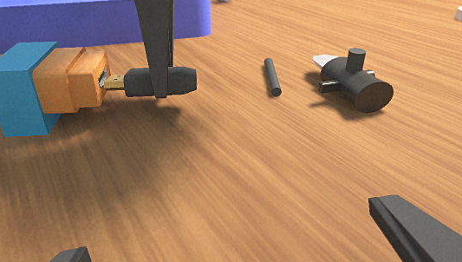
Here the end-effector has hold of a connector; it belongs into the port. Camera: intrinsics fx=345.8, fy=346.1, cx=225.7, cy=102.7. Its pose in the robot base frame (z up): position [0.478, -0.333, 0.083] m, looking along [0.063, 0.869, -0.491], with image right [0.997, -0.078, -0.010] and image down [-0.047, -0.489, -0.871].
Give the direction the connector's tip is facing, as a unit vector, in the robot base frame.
[-1.00, 0.00, 0.00]
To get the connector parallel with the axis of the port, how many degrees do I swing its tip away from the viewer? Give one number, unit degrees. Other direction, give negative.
0
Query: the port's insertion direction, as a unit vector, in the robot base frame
[-1.00, 0.00, 0.00]
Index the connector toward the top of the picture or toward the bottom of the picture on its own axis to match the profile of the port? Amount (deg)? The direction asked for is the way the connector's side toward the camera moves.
Down, 12 degrees
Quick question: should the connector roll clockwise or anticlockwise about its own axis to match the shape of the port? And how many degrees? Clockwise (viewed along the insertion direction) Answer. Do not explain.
Anticlockwise, 12 degrees
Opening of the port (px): [103, 77]
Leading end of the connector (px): [107, 83]
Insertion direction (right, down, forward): [-1.00, 0.05, -0.06]
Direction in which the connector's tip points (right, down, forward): [-1.00, 0.05, -0.06]
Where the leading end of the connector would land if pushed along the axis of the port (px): [103, 83]
